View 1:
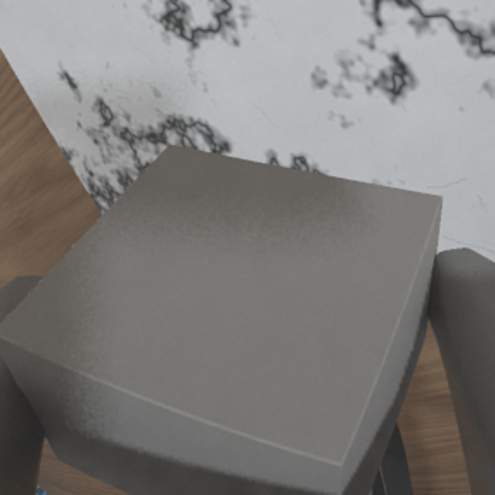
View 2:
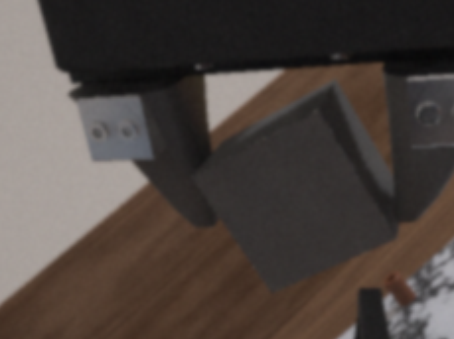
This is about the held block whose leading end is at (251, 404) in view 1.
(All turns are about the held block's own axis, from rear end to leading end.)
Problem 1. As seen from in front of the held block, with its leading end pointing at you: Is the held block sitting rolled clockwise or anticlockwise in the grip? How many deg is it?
Anticlockwise, 25 deg
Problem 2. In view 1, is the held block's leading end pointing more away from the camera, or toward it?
Away
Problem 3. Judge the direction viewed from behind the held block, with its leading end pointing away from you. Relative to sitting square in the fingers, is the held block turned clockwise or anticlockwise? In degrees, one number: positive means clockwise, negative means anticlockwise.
25
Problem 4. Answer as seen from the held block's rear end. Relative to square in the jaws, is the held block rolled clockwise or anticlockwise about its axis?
Clockwise
